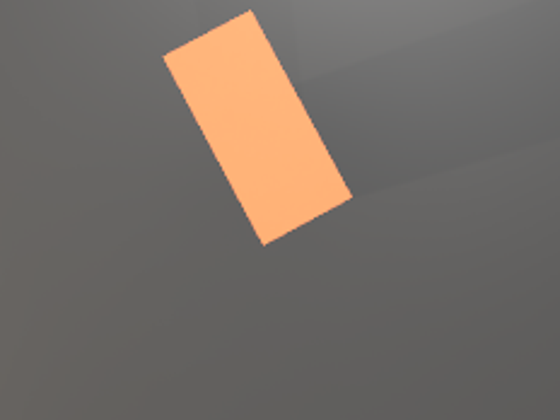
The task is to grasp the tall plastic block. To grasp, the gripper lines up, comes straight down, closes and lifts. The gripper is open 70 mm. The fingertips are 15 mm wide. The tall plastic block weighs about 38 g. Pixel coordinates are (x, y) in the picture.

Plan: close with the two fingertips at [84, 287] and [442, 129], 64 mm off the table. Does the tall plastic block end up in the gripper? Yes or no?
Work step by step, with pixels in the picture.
Way in: clear.
The fingers overlap it by 51 mm from their tips.
Width at the pads: 13 mm
Once gripped, the pads press on it head-on.
Weight: about 38 g
Center of mass: [261, 148], 11 mm horizontally from the middle of where it's gripped
The pads can hold that.
Answer: Yes
